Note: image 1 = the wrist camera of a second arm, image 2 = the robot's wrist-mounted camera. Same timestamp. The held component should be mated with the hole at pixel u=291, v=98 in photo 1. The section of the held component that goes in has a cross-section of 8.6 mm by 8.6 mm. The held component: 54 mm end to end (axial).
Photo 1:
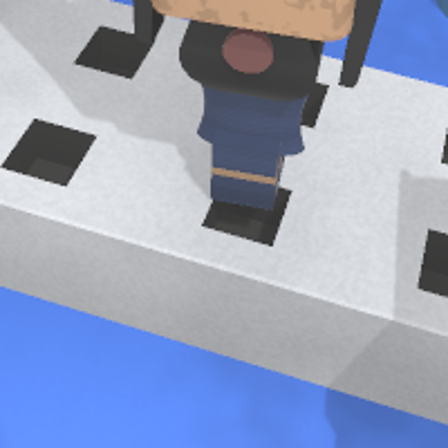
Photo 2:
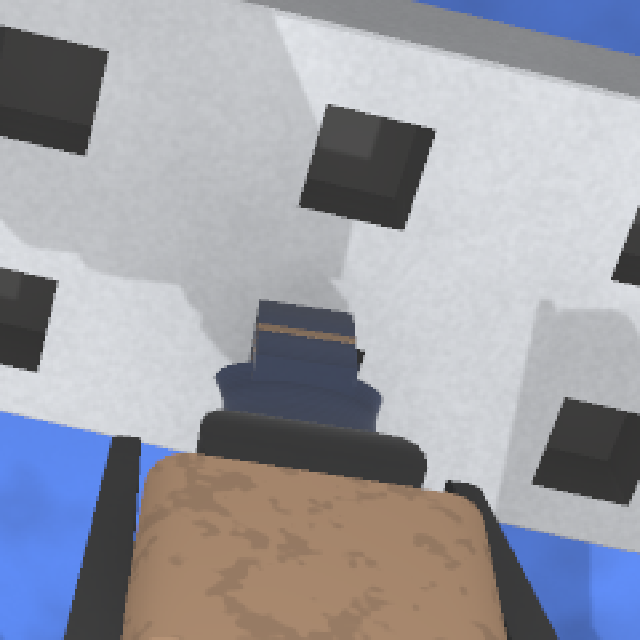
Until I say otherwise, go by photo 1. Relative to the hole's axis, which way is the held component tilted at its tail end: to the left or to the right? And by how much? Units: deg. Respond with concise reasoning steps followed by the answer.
Tip at (248, 181)
30 mm back along its center line: (258, 15)
If it were straight, that would be at (266, 15)
The difference has a component of 8.1 px to the left
At about 8.19 px/mm, that's 8.1 / 8.19 = 1.0 mm
Its tail end leans asin(1.0 / 30) = 2° that way, so its tip points to the right
Final answer: left, 2°

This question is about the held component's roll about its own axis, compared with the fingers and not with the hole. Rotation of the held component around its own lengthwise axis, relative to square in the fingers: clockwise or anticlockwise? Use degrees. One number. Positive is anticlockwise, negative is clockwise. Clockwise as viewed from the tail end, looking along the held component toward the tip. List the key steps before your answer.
Across its tip, its midline runs from (219, 176) to (277, 186)
Square in the fingers, that would run from (219, 176) to (276, 186)
So it's rolled about 1° anticlockwise
Final answer: 1

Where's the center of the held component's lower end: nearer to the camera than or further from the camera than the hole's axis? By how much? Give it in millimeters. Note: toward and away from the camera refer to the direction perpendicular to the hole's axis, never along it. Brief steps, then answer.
Photo 1: tip at (248, 181), hole at (291, 98)
Photo 2: tip at (298, 345), hole at (366, 168)
Let g be the gap along the axis, d the offset away from photo 1's camera, and s the offset to the right in photo 1
s ≈ -4.8 mm
In photo 1 it looks -12.1 mm out along the axis: 0.72 g + 0.7 d + 0.02 s = -12.1
In photo 2 it looks 14.4 mm out along the axis: 0.35 g - 0.89 d + 0.29 s = 14.4
Solving: g = 0.4 mm, d = -17.6 mm
Final answer: nearer, 17.6 mm
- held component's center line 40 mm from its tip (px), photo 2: (301, 621)
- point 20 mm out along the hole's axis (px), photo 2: (388, 258)
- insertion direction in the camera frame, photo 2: [0.03, -0.37, 0.93]
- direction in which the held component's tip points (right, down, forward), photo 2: [0.06, -0.38, 0.92]
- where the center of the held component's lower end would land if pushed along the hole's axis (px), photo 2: (298, 344)
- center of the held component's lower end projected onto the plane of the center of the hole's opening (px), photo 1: (247, 183)
